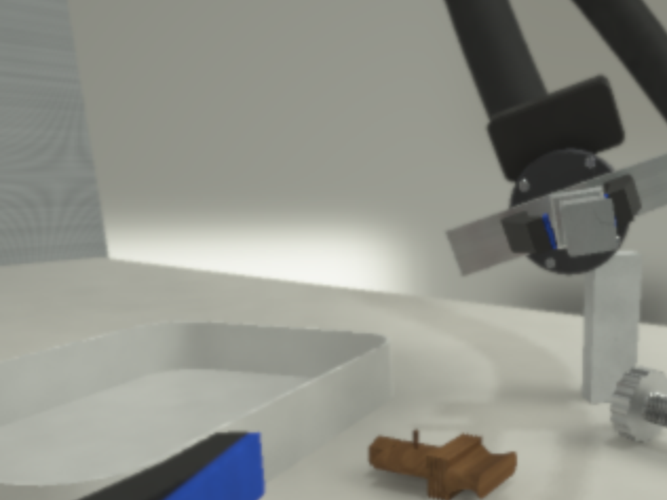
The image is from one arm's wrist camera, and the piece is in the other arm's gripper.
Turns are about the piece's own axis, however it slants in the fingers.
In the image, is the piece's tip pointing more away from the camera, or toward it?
Toward
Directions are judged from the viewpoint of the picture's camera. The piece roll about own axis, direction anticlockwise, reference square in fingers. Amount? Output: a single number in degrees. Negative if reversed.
-10
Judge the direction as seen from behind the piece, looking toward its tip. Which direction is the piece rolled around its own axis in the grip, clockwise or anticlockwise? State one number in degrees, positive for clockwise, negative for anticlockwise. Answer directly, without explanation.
-10
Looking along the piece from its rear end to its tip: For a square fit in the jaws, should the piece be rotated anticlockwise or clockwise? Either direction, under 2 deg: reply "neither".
Clockwise
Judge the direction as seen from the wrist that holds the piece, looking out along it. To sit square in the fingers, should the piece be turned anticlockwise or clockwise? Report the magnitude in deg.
Clockwise, 10 deg
